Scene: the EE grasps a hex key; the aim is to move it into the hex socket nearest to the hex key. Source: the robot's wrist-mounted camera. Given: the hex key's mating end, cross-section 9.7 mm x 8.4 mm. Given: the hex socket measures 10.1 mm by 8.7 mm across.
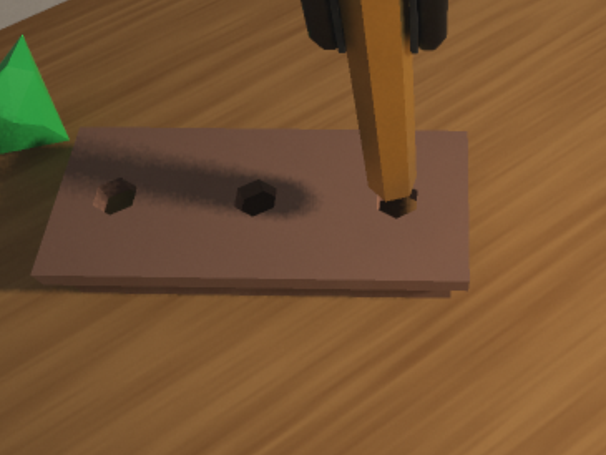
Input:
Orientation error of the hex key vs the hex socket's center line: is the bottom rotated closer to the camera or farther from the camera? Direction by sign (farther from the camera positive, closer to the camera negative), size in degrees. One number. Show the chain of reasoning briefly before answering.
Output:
If it were straight, the hex key would be seen about 39° from end-on
It's seen about 39° from end-on
Its top leans 39 - 39 = 0°
Final answer: 0
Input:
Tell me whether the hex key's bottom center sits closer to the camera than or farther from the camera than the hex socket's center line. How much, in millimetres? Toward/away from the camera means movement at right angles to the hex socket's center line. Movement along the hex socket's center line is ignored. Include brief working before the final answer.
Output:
Bottom at (392, 183), hex socket at (397, 199)
Gap along the axis ≈ 11.1 mm
Pushed straight in, it lands at (395, 216)
Its miss has a component of 17.2 px closer to the camera
Scale that way ≈ 3.83 px/mm
Offset = 17.2 / 3.83 = 4.5 mm
Final answer: 4.5 mm closer
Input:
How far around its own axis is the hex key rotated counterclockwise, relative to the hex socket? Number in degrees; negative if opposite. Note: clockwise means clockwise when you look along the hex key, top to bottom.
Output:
-14
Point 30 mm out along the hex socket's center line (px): (387, 88)
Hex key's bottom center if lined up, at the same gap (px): (394, 165)
